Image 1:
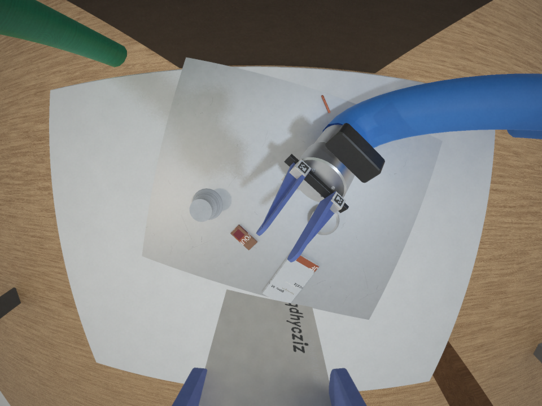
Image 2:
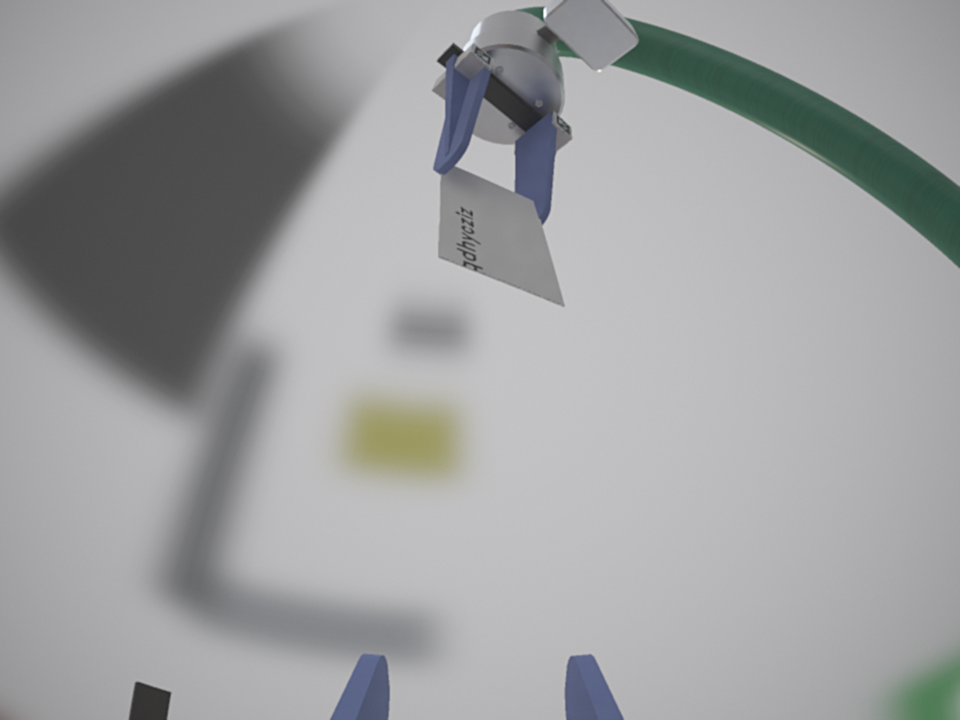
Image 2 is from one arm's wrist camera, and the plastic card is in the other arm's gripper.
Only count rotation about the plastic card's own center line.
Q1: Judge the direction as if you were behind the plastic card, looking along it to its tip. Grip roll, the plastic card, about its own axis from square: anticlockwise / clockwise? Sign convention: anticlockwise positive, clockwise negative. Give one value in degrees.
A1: -14
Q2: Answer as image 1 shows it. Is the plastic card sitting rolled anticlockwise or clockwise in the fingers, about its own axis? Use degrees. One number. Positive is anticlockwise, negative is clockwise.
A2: -14
